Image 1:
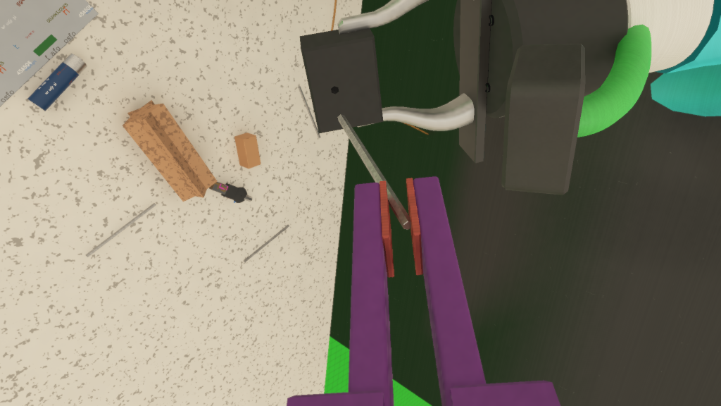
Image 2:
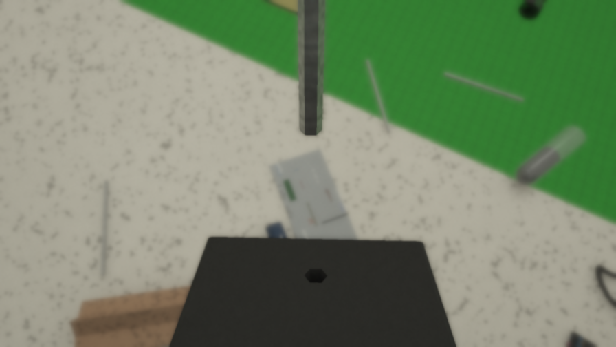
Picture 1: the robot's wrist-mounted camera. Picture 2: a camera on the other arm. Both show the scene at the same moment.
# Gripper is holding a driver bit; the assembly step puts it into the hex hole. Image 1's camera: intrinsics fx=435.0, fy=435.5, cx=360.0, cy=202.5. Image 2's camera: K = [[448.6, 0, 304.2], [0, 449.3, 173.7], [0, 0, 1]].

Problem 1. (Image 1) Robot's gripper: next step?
Swing the driver bit's back end 9 degrees left, pivoting on its tip. Shift the driver bit 1.2 mm toward the camera. Then guide it straight in.
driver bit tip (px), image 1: (341, 117)
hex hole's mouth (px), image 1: (334, 90)
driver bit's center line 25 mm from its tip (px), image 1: (357, 144)
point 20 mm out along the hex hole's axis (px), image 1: (339, 107)
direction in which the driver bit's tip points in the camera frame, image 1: [-0.29, -0.56, 0.78]
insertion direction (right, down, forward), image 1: [-0.14, -0.60, 0.79]
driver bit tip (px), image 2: (310, 131)
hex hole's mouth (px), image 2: (315, 275)
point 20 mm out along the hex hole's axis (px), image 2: (317, 176)
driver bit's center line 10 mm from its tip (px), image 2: (311, 67)
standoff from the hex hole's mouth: 27.6 mm
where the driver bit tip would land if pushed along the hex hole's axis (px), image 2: (309, 275)
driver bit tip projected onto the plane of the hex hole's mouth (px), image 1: (335, 92)
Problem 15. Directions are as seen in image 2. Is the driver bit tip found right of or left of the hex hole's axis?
left
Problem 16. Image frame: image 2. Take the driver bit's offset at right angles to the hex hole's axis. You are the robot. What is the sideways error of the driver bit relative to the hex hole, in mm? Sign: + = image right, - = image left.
-1.2 mm
